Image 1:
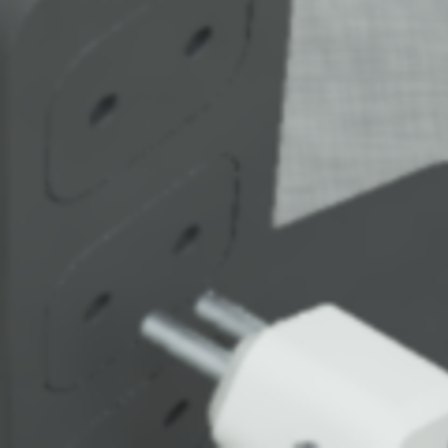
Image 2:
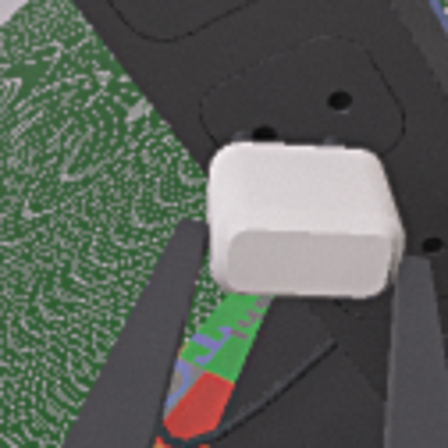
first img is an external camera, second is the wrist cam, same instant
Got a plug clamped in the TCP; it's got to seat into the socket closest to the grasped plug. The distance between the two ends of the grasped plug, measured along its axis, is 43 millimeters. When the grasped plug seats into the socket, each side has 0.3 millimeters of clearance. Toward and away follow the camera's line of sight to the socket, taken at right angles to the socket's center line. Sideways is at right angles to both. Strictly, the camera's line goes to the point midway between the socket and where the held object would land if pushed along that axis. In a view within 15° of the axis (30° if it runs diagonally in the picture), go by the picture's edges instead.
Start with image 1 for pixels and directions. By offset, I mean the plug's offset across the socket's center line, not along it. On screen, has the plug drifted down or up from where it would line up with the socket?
Down

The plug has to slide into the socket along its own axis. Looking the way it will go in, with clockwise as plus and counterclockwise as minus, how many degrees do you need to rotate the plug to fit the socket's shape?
-38°

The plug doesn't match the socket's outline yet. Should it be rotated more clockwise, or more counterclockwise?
It should be rotated more counterclockwise.

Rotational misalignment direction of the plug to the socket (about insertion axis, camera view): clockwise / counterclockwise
clockwise

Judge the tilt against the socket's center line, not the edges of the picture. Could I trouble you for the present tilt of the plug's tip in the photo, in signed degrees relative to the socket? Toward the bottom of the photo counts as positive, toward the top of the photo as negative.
+10°

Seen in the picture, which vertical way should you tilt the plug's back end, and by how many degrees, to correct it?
Down, 10°

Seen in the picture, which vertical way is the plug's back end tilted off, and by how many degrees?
Up, 10°

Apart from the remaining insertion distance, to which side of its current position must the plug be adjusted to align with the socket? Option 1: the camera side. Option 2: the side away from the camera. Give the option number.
2

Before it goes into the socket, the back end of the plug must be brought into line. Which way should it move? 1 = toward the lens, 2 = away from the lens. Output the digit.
1
